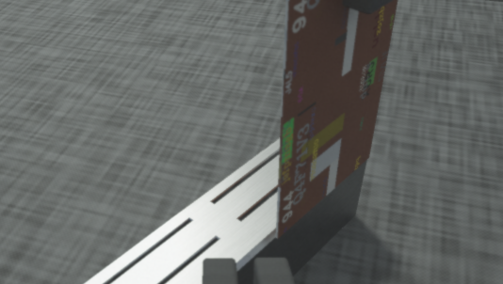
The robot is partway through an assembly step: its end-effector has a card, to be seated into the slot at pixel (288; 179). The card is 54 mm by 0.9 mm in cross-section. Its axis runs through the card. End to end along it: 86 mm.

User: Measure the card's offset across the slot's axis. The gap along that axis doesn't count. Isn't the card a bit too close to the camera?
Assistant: Yes
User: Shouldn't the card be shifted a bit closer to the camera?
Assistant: No
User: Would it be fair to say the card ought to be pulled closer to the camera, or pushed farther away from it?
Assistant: pushed
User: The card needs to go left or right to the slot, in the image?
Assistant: Left
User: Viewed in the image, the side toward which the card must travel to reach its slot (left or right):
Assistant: Left
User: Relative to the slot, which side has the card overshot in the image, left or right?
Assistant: Right
